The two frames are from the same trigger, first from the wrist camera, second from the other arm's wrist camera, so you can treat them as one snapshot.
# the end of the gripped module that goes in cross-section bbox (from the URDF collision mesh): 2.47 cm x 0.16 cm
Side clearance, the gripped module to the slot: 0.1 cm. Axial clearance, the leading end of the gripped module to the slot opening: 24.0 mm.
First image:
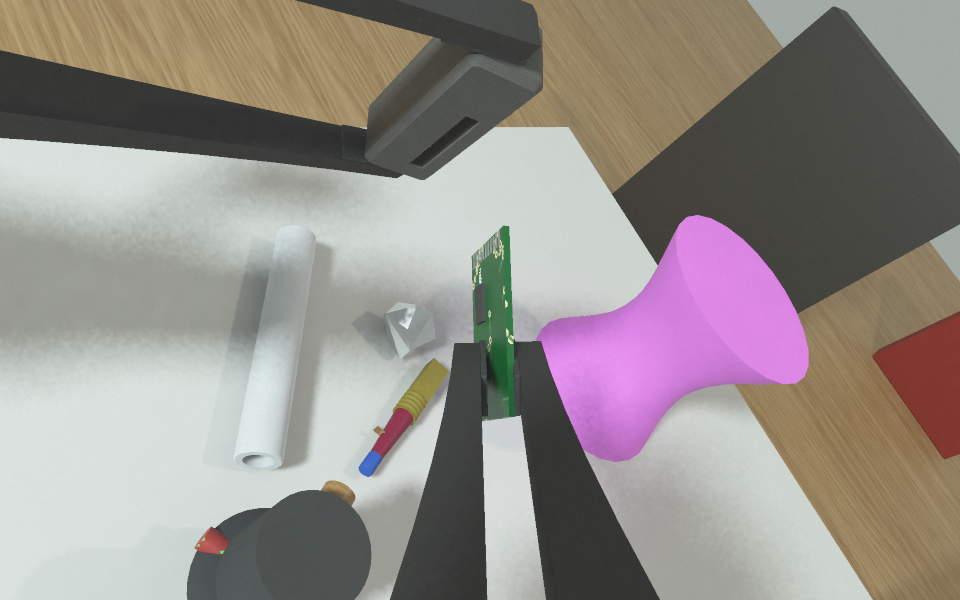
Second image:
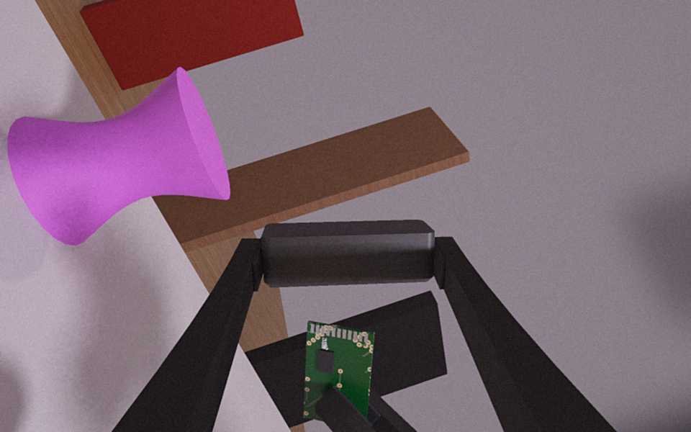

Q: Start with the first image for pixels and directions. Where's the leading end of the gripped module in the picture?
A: [489, 241]
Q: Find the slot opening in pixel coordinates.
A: [442, 144]
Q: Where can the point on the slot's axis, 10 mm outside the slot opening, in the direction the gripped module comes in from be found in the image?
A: [440, 181]
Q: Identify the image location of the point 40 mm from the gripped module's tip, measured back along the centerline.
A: [494, 410]
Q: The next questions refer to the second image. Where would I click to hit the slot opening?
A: [330, 274]
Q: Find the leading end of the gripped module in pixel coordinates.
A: [340, 326]
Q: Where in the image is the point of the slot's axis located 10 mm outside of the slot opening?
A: [331, 303]
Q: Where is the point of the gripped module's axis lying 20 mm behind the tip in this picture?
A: [337, 374]
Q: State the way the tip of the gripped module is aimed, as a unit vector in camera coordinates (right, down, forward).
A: [0.06, -0.95, -0.30]
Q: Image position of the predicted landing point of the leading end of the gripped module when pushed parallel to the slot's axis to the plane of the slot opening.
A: [339, 263]
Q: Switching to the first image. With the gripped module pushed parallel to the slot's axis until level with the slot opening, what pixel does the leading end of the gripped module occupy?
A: [491, 153]
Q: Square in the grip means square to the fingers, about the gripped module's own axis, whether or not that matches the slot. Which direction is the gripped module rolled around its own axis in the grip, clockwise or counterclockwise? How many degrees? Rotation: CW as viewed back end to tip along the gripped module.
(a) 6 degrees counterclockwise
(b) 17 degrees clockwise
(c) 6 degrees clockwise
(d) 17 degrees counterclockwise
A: b
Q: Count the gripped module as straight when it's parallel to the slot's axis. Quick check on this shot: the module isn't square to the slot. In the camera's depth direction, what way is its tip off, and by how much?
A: Toward the camera, 6°
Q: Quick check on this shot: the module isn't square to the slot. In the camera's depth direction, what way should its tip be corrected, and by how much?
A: Away from the camera, 6°
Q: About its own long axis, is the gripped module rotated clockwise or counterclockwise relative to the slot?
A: Counterclockwise
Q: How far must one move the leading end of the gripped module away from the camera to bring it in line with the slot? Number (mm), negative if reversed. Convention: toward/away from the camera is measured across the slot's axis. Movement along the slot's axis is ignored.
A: -3.1
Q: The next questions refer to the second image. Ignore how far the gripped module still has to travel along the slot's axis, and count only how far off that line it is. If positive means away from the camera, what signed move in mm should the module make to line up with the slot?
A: -12.1 mm
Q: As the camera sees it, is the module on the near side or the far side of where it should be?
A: the far side
